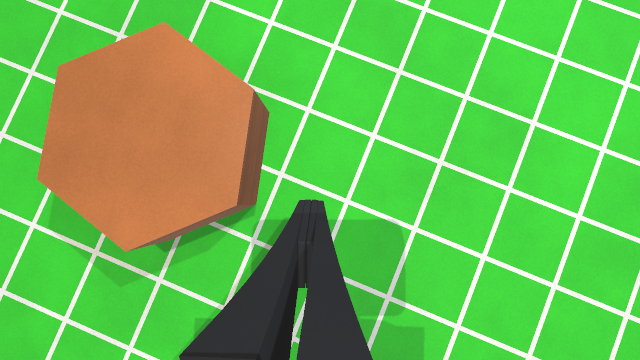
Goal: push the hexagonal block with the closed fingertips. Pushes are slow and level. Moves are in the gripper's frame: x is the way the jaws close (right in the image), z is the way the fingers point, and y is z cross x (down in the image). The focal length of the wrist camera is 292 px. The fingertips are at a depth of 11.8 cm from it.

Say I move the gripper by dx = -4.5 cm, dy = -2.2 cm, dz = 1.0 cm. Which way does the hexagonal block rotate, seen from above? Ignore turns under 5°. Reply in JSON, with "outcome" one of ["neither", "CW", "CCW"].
{"outcome": "neither"}

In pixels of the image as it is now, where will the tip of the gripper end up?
[205, 155]
